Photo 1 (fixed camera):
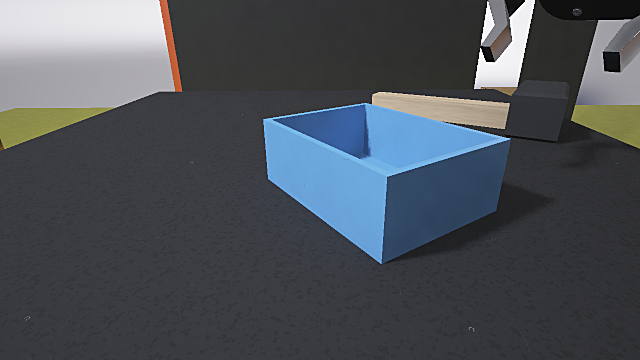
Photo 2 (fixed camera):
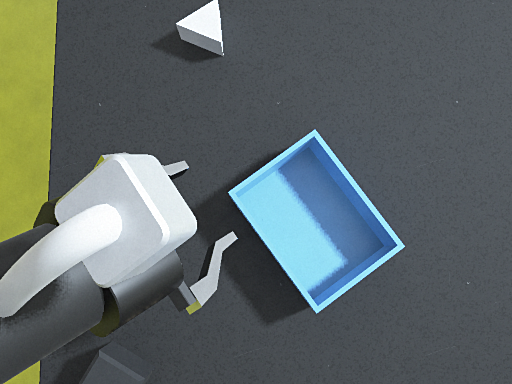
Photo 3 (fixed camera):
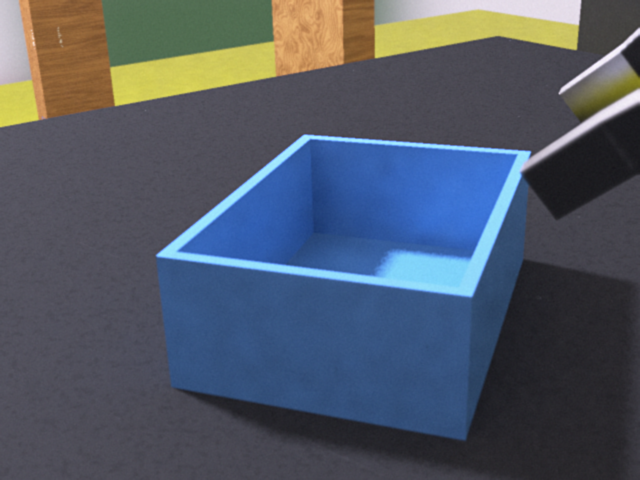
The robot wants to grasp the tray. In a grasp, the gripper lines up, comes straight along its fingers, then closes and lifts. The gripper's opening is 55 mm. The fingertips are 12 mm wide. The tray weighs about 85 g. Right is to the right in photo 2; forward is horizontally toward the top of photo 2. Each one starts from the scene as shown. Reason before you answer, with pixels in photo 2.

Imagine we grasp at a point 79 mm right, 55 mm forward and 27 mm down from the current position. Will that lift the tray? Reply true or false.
Open fingertips: (291, 108) and (332, 164)
Their height above the table: 56 mm
Way in: clear.
Between the pads: nothing. They close 11 mm to the side of it.
Answer: false

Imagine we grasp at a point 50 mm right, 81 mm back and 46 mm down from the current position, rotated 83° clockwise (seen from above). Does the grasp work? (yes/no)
Open fingertips: (249, 334) and (300, 287)
Their height above the table: 36 mm
Way in: a finger hits the tray at (290, 269).
Answer: no

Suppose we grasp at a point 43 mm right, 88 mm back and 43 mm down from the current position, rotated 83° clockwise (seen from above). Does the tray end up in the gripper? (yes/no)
Open fingertips: (240, 344) and (292, 296)
Their height above the table: 39 mm
Way in: a finger hits the tray at (289, 276).
Answer: no
